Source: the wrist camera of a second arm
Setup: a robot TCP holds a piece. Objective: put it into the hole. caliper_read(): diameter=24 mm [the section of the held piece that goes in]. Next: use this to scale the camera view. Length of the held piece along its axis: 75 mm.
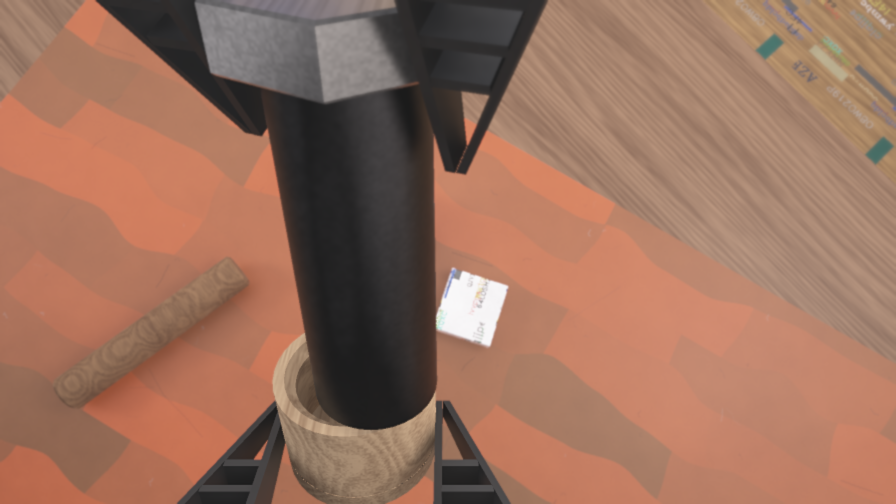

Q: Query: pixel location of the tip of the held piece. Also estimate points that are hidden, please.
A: (376, 380)
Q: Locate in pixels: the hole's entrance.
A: (354, 370)
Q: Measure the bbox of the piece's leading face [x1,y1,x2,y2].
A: [315, 338, 436, 429]
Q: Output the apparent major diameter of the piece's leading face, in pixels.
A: 122 px
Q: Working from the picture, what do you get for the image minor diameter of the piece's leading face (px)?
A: 91 px
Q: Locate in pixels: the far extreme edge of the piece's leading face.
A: (371, 338)
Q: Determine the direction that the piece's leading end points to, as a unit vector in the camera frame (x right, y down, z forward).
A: [0.00, 0.80, 0.60]
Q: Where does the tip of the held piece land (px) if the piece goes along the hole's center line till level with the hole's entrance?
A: (377, 386)
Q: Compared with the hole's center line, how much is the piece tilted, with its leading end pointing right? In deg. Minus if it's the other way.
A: 0
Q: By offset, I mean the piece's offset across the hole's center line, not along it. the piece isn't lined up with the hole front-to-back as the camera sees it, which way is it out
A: forward, toward the camera
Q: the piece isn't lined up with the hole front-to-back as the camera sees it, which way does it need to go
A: back, away from the camera
